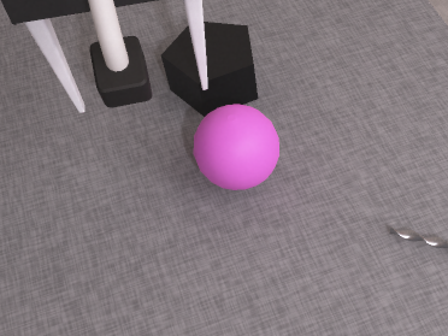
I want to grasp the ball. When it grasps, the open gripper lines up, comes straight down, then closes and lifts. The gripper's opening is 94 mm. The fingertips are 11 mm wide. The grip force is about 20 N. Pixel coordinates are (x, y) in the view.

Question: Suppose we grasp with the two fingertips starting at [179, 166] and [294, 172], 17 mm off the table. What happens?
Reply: It's held firmly, and lifts cleanly.
